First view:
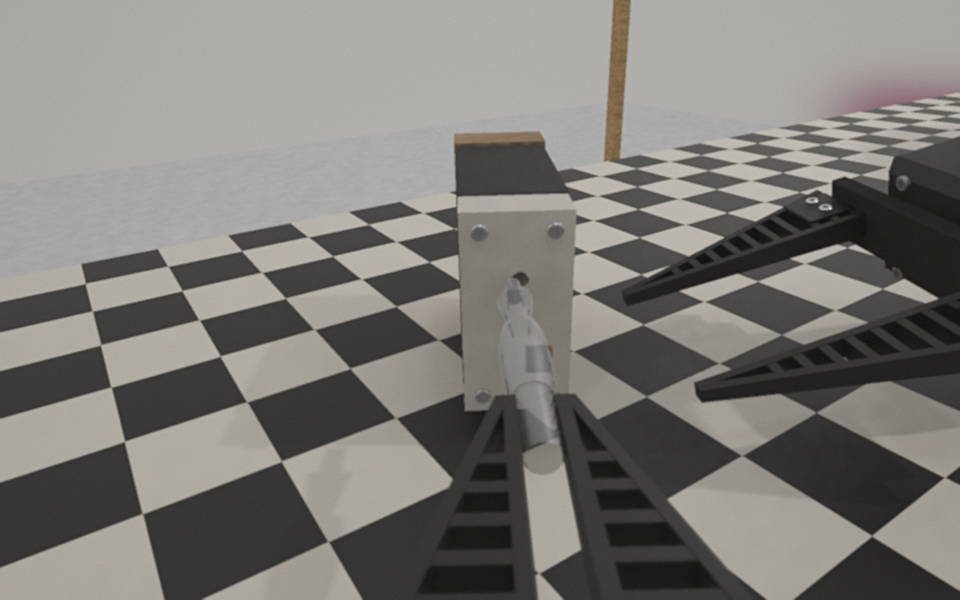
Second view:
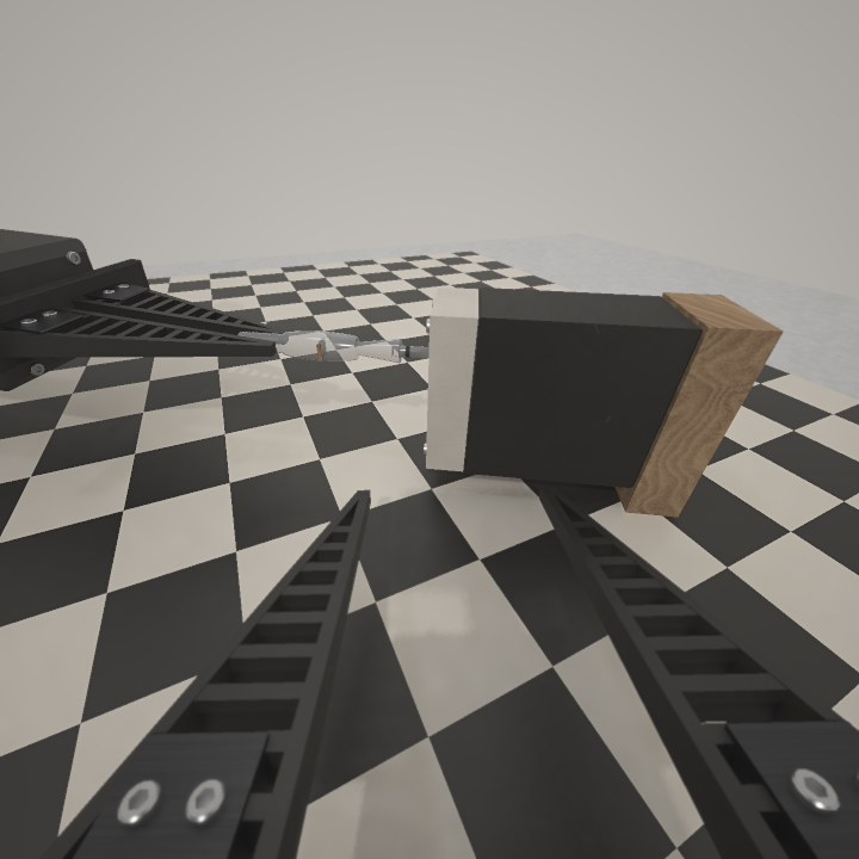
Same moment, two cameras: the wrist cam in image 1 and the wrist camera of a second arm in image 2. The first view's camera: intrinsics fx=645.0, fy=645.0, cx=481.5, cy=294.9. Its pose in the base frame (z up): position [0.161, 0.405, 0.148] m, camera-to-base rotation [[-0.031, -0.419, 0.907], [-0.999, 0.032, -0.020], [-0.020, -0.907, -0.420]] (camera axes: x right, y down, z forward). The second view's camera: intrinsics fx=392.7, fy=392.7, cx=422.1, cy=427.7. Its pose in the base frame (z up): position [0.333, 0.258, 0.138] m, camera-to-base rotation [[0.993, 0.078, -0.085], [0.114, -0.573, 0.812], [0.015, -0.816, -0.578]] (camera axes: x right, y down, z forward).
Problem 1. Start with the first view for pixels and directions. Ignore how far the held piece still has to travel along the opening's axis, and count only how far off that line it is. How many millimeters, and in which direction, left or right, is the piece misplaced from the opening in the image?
2 mm, left
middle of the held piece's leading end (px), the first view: [512, 284]
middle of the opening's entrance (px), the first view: [520, 280]
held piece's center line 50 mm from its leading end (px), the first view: [530, 385]
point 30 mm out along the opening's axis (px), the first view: [531, 331]
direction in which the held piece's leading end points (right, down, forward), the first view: [-0.03, -0.42, 0.91]
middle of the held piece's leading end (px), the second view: [428, 352]
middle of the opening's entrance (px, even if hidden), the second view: [432, 354]
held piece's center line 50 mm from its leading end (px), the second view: [298, 344]
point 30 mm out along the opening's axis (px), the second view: [352, 349]
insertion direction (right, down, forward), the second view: [0.99, 0.08, -0.08]
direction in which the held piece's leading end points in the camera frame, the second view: [0.99, 0.08, -0.08]
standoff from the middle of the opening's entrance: 2 mm
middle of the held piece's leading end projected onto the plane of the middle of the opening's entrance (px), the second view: [433, 353]
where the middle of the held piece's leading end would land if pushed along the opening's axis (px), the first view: [511, 281]
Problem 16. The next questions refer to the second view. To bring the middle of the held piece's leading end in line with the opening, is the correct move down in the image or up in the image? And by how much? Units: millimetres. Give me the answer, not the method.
down, 1 mm
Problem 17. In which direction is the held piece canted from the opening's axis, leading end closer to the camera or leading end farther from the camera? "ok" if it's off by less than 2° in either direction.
ok
